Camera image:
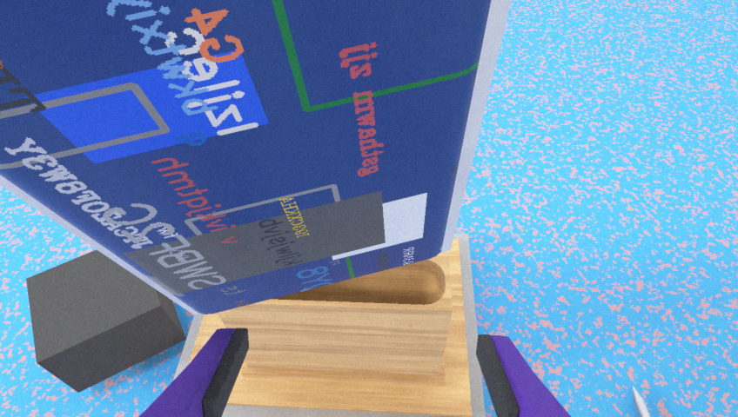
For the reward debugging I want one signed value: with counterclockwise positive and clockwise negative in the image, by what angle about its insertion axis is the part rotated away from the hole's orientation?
17°

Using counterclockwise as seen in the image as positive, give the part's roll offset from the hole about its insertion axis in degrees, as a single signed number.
17

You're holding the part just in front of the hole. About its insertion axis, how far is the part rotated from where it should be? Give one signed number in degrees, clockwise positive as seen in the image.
-17°

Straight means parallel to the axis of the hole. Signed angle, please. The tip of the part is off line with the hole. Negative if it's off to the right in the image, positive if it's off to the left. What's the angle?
-4°

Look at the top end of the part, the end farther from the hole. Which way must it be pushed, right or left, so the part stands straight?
Right

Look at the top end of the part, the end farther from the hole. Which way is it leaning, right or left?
Left

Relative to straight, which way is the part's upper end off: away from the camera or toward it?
Its upper end is off toward the camera.

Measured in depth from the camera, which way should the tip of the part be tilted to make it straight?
Toward the camera

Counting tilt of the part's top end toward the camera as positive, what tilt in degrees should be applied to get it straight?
-12°

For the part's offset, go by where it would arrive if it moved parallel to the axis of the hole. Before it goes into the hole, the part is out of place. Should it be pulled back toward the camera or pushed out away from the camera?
Pushed out

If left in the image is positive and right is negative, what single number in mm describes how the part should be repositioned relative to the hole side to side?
-3.0 mm

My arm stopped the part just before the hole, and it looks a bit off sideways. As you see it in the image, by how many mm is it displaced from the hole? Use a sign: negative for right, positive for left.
+3.0 mm

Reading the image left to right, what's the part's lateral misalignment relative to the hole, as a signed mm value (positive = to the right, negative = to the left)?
-3.0 mm
